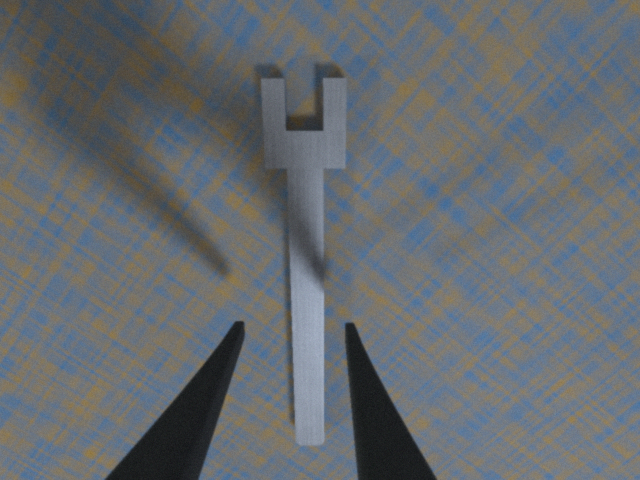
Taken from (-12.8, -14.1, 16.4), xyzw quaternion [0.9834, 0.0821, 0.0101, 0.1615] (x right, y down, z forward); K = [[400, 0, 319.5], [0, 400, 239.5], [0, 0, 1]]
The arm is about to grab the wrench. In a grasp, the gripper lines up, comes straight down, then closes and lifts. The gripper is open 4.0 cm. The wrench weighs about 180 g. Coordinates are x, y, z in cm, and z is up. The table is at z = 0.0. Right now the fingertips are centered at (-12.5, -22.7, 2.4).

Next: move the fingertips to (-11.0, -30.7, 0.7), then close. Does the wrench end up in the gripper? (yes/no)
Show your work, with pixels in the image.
Open fingertips: (264, 452) and (343, 453)
Their height above the table: 0.7 cm
Way in: clear.
Between the pads: nothing. They close 0.2 cm to the side of it.
Answer: no

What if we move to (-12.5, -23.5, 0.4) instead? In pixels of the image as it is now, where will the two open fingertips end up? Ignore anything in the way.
(251, 320) and (339, 321)

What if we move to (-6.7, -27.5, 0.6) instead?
(360, 412) and (442, 413)

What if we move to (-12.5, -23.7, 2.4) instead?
(242, 350) and (340, 352)

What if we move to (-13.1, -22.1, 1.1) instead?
(238, 298) and (332, 299)

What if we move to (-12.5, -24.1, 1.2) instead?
(247, 342) and (338, 343)
